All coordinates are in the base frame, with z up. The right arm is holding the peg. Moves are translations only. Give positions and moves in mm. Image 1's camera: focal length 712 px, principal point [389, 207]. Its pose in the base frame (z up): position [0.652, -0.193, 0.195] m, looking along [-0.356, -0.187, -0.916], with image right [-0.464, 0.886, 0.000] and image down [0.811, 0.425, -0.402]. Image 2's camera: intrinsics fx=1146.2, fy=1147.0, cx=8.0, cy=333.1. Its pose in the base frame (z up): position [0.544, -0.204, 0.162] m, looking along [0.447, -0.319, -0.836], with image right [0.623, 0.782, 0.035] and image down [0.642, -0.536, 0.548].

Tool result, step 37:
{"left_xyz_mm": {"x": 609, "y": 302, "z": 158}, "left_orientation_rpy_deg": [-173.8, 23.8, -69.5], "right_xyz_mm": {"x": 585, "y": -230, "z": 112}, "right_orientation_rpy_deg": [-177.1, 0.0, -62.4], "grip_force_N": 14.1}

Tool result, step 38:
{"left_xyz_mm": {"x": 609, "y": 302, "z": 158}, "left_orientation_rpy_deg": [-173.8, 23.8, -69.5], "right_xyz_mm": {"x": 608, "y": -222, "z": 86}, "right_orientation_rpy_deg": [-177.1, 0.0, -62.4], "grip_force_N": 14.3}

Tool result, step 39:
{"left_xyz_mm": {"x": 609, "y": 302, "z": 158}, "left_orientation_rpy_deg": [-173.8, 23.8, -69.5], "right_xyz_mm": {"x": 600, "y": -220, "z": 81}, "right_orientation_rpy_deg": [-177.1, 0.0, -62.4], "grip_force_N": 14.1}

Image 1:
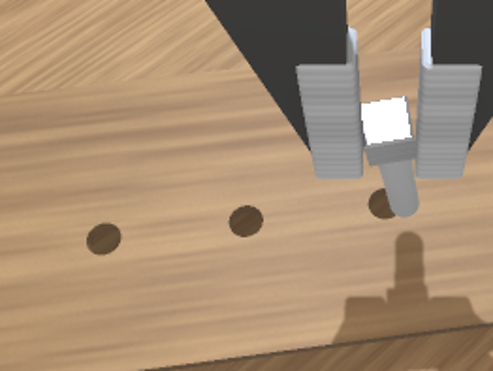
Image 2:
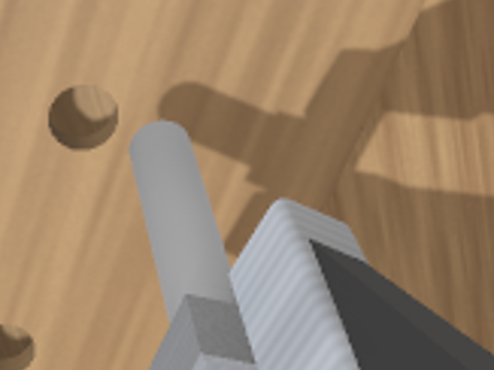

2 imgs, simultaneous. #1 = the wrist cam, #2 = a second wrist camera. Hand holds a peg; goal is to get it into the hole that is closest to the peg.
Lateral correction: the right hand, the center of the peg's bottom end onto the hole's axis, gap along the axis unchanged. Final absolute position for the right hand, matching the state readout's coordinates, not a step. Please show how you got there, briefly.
Now at {"x": 600, "y": -220, "z": 81}
Move by {"x": -3, "y": -6, "z": 0}
x: 600 - 3 = 597
y: -220 - 6 = -226
z: 81 + 0 = 81
So: {"x": 597, "y": -226, "z": 81}
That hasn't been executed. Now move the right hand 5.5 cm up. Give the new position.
{"x": 600, "y": -220, "z": 136}
